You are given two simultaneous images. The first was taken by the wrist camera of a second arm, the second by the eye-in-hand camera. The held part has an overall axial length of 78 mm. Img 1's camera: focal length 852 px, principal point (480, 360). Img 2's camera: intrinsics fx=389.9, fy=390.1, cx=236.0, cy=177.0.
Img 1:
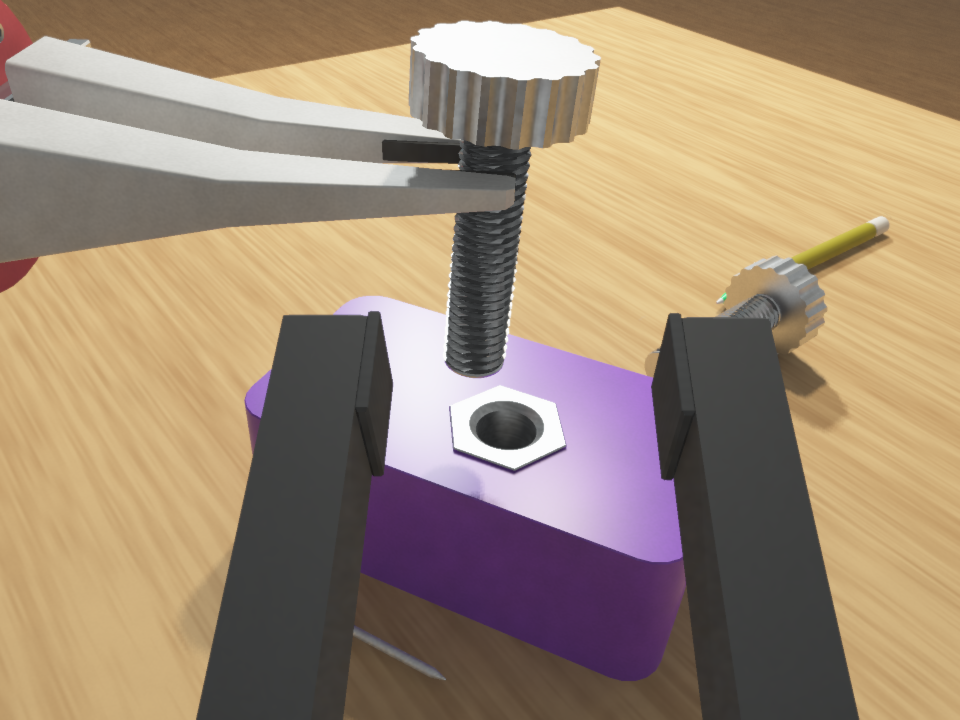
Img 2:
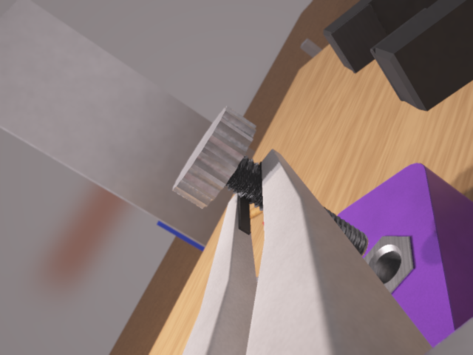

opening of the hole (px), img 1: (506, 424)
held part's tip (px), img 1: (473, 361)
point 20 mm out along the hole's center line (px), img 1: (511, 366)
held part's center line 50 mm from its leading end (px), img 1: (492, 179)
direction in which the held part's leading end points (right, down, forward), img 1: [-0.09, 0.80, 0.59]
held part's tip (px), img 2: (355, 249)
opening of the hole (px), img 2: (383, 264)
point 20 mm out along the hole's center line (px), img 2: (350, 243)
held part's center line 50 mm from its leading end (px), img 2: (259, 187)
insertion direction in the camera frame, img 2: [0.82, 0.53, 0.22]
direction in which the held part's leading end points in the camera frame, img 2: [0.83, 0.53, 0.18]
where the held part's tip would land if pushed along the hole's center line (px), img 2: (394, 275)
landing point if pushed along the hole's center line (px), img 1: (469, 427)

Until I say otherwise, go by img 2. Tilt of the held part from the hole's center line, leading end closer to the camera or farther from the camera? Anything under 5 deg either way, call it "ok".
ok

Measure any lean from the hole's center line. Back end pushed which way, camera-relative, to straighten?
Toward the camera.

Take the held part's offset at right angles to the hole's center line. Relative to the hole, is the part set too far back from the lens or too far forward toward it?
Too far forward toward the lens, 10.2 mm.

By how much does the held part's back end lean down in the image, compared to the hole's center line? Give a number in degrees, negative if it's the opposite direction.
0
